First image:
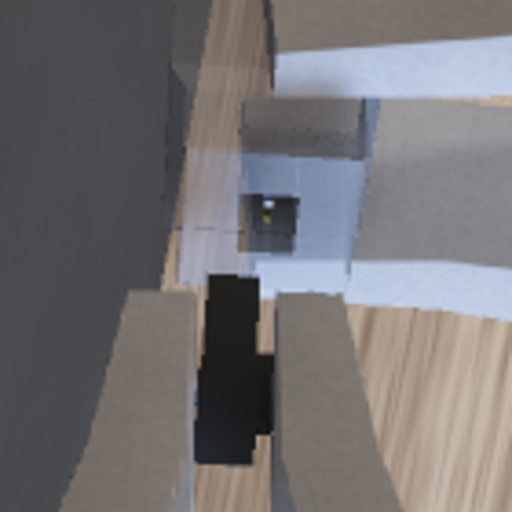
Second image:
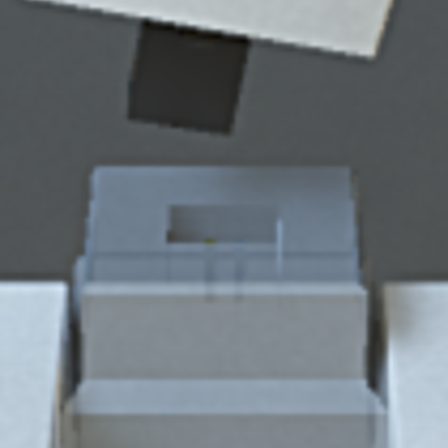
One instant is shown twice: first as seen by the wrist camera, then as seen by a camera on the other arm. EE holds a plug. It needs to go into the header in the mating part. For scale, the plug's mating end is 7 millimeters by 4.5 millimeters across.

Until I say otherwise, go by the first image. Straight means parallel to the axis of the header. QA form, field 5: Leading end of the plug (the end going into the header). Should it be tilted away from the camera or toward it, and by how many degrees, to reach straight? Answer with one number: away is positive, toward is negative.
-11°
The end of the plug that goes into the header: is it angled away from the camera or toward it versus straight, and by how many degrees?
Away from the camera, 11°
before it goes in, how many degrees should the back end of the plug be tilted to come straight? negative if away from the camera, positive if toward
-11°
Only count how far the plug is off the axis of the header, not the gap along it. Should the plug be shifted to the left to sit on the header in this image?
No
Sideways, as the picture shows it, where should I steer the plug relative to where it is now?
Further right
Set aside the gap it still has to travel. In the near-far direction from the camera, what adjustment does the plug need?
Move it nearer the camera.
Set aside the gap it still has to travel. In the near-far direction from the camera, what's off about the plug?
It's too far from the camera.
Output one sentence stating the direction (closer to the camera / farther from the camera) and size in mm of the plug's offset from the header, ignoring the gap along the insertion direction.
The plug is 2.9 mm farther from the camera.
